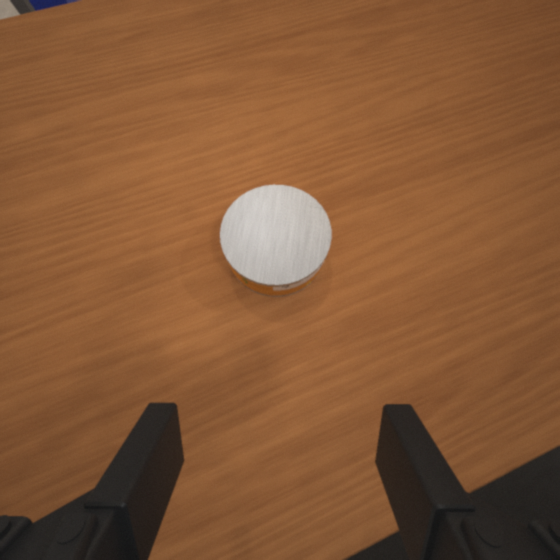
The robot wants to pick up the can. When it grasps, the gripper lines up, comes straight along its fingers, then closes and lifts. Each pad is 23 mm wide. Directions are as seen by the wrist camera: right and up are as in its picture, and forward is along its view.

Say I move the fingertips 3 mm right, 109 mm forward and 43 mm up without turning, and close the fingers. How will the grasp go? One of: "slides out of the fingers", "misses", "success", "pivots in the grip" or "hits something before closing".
slides out of the fingers

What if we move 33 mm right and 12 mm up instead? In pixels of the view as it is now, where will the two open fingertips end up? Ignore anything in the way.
(279, 399) and (476, 400)

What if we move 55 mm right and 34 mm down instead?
(344, 532) and (541, 534)

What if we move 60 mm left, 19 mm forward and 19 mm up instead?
(52, 360) and (214, 361)

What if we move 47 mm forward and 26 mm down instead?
(214, 432) and (345, 433)

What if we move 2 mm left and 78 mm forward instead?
(224, 362) and (330, 363)

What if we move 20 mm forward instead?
(198, 405) and (360, 406)

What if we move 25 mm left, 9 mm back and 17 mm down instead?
(90, 506) and (308, 508)
